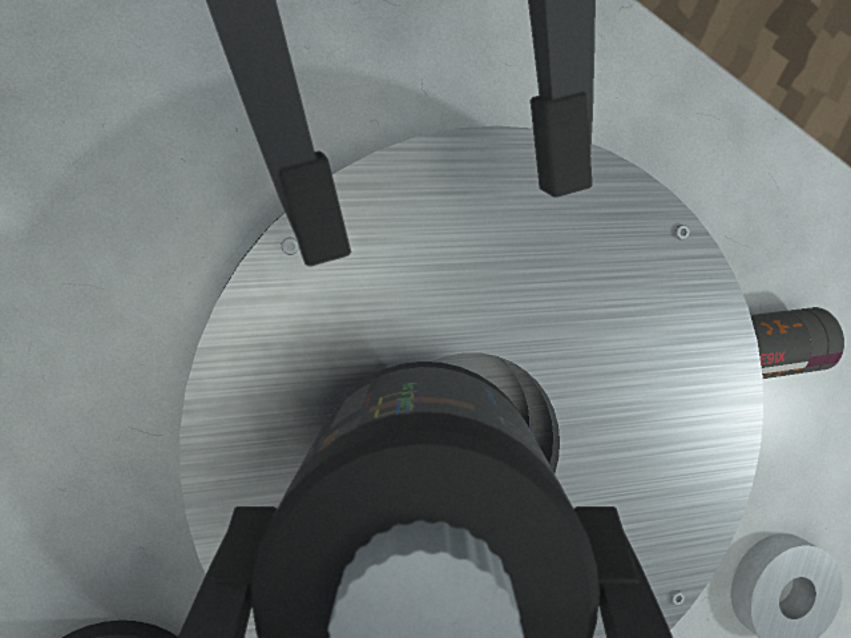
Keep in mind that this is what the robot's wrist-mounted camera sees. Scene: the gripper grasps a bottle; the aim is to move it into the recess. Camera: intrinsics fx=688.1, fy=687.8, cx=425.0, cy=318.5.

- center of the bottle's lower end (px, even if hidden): x=425, y=468
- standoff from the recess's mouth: 16.8 mm
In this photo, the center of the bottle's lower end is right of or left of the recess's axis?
left
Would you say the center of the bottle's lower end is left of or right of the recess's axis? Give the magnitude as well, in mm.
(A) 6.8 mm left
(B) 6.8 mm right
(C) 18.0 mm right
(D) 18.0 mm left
D
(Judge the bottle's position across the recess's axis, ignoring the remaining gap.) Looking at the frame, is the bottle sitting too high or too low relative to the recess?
Too high
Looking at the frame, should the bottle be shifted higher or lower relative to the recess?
Lower
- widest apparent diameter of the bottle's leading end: 205 px
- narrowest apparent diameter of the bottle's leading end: 198 px
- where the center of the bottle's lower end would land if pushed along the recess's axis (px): x=411, y=451
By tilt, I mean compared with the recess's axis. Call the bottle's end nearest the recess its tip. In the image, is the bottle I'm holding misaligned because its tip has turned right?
Yes
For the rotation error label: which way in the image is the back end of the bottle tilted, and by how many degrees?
Left, 15°
